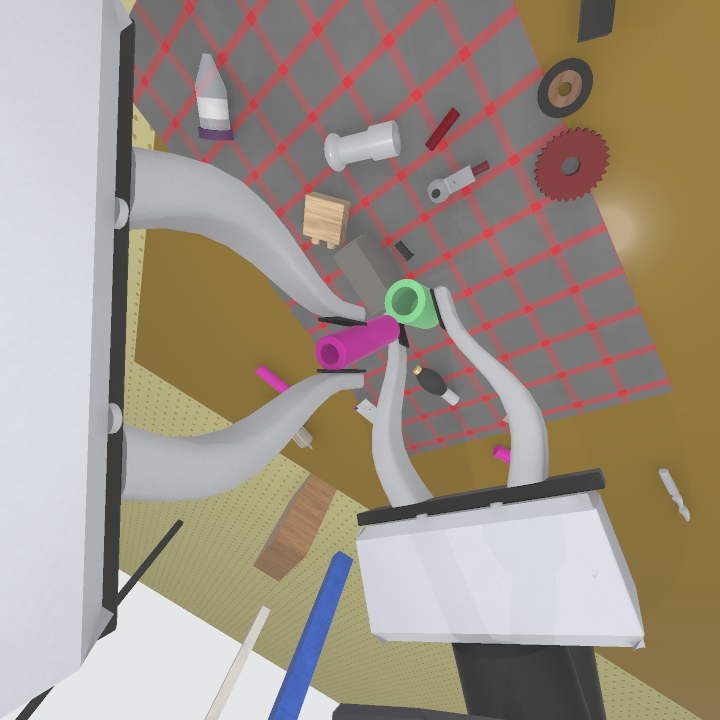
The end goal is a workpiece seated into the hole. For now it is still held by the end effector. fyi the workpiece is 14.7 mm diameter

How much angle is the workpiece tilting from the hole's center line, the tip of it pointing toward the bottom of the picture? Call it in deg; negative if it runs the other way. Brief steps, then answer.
Tip at (386, 329)
50 mm back along its center line: (329, 354)
If it were straight, that would be at (328, 317)
The difference has a component of 34.9 px toward the bottom of the picture
At about 2.55 px/mm, that's 34.9 / 2.55 = 13.7 mm
Its back end leans asin(13.7 / 50) = 16° that way, so its tip points toward the top of the picture
Final answer: -16
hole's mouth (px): (404, 301)
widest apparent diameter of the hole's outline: 29 px
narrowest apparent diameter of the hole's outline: 26 px
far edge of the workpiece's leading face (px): (373, 325)
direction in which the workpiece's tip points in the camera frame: [0.49, -0.26, 0.83]
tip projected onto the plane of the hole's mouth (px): (395, 331)
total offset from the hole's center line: 16.3 mm
